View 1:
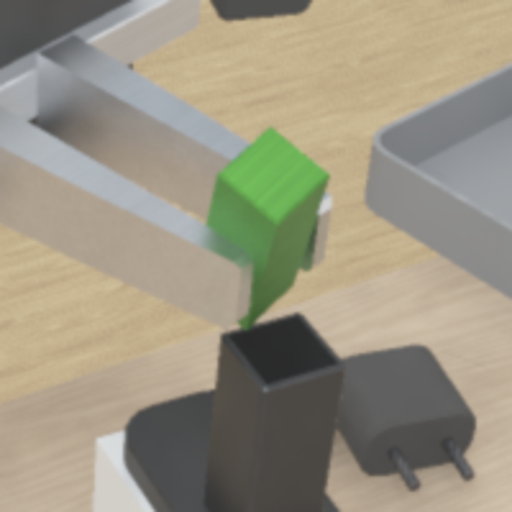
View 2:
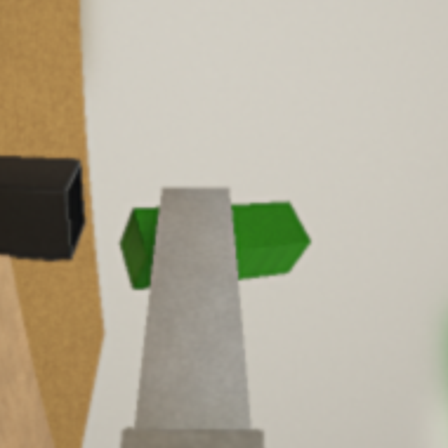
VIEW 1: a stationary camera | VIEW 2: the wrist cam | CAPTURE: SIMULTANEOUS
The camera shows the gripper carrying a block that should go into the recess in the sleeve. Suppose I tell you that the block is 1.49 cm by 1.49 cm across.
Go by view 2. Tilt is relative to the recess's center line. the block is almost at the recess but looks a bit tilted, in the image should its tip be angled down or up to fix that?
its tip should be angled up.

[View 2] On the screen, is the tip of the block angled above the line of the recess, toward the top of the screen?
No

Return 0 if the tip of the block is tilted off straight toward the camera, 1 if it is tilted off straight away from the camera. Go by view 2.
0

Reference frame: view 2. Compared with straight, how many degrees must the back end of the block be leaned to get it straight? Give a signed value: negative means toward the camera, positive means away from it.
-25°

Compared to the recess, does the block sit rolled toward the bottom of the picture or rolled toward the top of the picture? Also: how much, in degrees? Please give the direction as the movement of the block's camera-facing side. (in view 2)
down, 23°

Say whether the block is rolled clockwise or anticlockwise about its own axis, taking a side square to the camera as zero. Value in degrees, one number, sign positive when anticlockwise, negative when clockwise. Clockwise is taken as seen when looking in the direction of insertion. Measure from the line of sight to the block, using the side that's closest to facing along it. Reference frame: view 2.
-35
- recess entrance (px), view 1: (282, 349)
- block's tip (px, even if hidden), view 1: (242, 286)
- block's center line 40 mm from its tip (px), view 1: (269, 192)
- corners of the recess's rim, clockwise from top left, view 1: (227, 335), (298, 315), (338, 363), (266, 384)
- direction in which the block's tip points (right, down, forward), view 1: [-0.03, 0.42, 0.91]
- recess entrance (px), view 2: (76, 208)
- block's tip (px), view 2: (131, 249)
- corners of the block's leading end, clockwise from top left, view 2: (131, 210), (145, 255), (131, 287), (119, 243)
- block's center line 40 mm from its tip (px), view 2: (269, 239)
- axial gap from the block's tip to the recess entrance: 14.5 mm
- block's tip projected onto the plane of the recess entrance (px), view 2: (73, 246)
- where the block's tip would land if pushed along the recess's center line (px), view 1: (237, 339)
